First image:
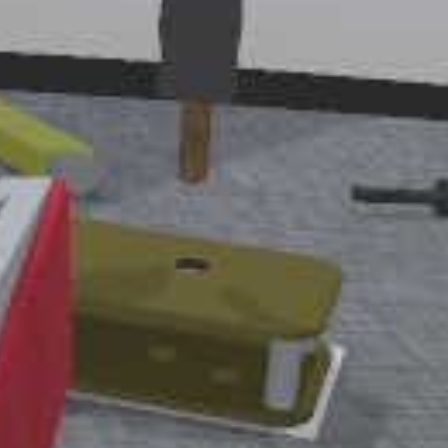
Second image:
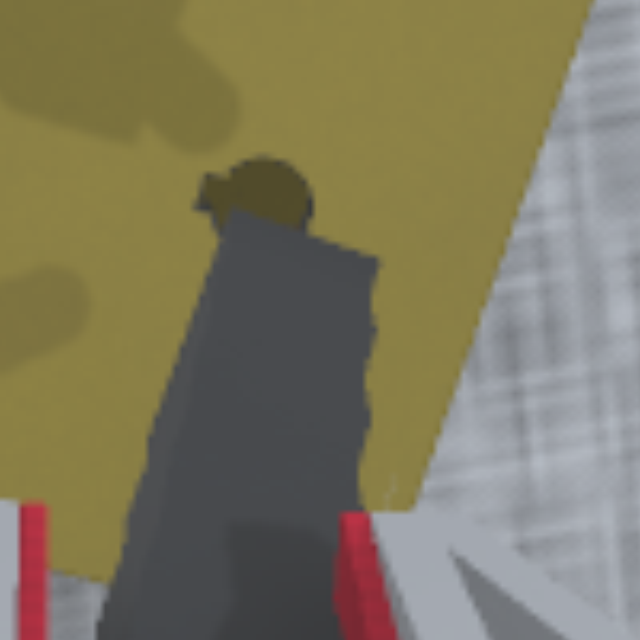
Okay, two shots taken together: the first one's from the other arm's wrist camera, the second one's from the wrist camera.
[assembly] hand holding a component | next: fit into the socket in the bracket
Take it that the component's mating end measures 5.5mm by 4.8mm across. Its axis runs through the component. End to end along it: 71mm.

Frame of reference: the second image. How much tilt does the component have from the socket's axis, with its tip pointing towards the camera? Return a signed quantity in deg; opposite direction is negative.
-4
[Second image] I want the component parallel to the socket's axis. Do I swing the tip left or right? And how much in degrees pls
5° left
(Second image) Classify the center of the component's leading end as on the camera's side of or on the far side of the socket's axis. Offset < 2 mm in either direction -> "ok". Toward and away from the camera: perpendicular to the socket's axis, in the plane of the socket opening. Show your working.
The second image: tip at (277, 268), socket at (261, 208)
The first image: tip at (193, 178), socket at (192, 264)
Let g be the gap along the axis, d the offset away from the second image's camera, and s the offset to the right in the second image
s ≈ 0.2 mm
In the second image it looks 3.2 mm out along the axis: 0.29 g + 0.96 d = 3.2
In the first image it looks 14.2 mm out along the axis: 0.93 g + 0.11 d + 0.34 s = 14.2
Solving: g = 15.3 mm, d = -1.3 mm
=> ok
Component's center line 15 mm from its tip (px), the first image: (197, 93)
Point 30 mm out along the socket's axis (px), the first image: (209, 92)
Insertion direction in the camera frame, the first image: [-0.10, 0.92, 0.38]
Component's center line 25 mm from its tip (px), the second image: (251, 411)
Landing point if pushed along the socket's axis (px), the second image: (261, 184)
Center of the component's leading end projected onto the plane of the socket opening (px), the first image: (184, 264)
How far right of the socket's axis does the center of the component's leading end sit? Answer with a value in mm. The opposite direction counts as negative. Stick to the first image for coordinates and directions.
-1.3
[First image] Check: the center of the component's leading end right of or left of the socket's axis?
Left
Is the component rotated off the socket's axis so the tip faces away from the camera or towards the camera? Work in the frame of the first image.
Away
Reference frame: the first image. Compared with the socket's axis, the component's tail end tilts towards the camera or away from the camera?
Towards
